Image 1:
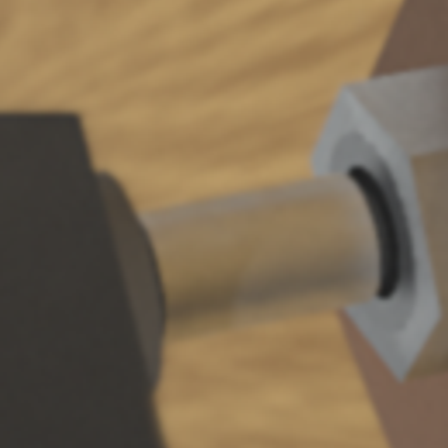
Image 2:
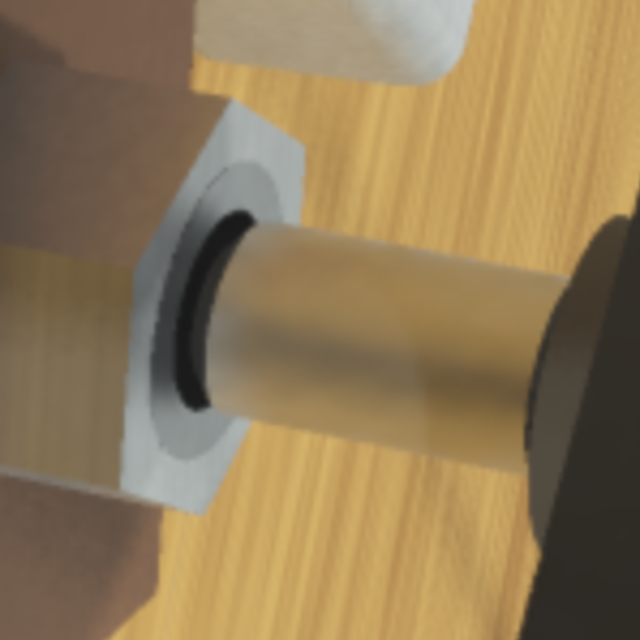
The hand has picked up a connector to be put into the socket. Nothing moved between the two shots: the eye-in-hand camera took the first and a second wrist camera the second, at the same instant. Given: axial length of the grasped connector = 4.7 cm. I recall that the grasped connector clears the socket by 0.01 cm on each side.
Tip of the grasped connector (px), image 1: (368, 233)
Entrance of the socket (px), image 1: (371, 232)
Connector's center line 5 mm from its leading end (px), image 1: (259, 255)
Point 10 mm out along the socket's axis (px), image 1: (149, 277)
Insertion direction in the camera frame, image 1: [0.96, -0.13, 0.26]
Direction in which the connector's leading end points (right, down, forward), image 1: [0.96, -0.13, 0.27]
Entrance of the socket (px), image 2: (218, 309)
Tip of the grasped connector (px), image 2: (222, 311)
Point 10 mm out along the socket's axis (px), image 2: (549, 373)
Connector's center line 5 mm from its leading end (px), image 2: (386, 344)
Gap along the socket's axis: 0.2 mm
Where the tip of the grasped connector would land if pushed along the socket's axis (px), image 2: (217, 310)
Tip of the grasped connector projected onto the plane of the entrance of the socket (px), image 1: (371, 232)
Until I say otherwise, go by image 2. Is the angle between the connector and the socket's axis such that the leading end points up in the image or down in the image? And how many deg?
0°
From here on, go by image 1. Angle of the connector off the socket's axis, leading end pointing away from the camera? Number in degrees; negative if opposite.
0
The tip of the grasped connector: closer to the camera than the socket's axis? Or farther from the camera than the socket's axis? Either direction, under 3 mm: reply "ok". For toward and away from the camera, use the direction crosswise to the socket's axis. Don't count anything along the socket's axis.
ok
